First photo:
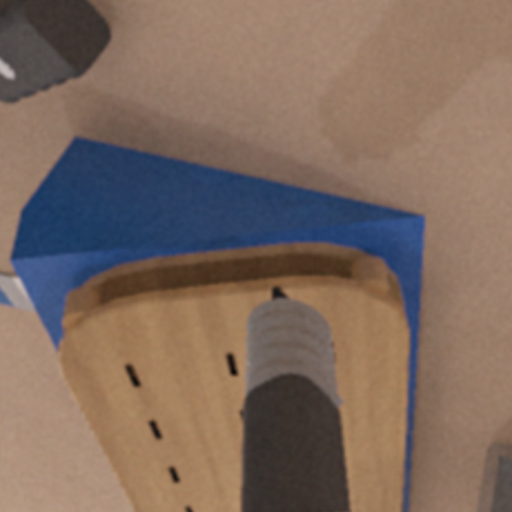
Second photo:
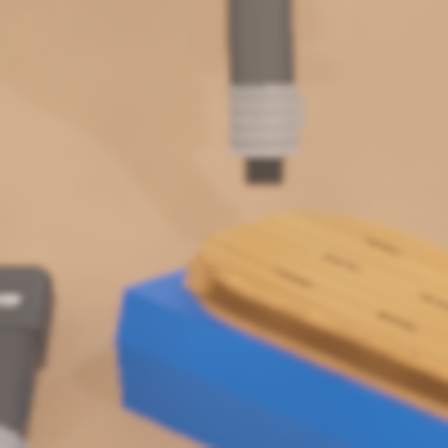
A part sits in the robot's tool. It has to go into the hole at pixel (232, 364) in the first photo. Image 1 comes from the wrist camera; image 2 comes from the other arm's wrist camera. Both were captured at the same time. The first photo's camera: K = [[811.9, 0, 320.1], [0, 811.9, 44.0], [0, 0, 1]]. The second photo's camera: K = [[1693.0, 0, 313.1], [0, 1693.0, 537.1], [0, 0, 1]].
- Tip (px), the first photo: (288, 302)
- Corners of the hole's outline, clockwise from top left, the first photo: (224, 353), (233, 352), (239, 375), (230, 376)
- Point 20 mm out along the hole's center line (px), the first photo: (233, 508)
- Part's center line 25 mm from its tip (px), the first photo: (295, 479)
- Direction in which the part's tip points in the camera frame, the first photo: [-0.07, -0.43, 0.90]
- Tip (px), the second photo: (264, 184)
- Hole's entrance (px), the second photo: (341, 262)
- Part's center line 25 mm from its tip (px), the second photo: (260, 31)
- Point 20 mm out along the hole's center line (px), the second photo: (369, 142)
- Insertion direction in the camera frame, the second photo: [-0.22, 0.86, 0.46]
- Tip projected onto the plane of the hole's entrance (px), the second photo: (259, 208)
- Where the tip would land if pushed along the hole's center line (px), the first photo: (286, 274)
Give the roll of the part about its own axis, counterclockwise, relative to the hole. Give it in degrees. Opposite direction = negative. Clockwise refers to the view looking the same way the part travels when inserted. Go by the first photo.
29
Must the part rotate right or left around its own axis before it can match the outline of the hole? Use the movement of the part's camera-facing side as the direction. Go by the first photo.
Right
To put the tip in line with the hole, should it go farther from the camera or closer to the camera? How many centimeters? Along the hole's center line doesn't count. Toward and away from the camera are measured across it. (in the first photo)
Farther, 2.28 cm
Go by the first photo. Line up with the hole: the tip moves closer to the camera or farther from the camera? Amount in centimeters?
Farther, 2.28 cm
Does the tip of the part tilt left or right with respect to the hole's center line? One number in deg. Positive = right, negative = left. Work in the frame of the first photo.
2
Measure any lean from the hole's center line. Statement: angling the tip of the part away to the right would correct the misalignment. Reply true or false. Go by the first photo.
false
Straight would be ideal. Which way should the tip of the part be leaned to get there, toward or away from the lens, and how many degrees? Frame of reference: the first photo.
Toward the lens, 15°
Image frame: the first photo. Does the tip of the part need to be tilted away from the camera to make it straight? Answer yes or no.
no
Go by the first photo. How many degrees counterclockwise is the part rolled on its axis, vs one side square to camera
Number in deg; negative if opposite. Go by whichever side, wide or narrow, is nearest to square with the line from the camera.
32
